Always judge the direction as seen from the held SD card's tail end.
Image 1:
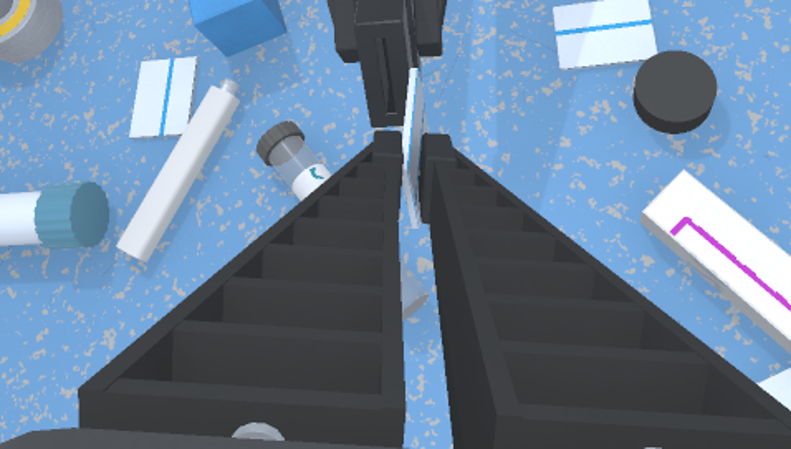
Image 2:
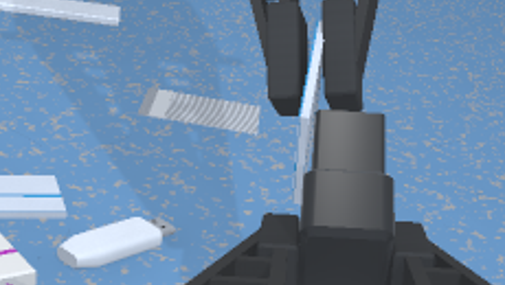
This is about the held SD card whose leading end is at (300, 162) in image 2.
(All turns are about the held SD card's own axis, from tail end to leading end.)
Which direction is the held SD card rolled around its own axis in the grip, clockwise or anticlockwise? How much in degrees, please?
Anticlockwise, 11°

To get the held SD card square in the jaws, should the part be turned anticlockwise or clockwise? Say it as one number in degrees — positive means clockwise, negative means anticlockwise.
11
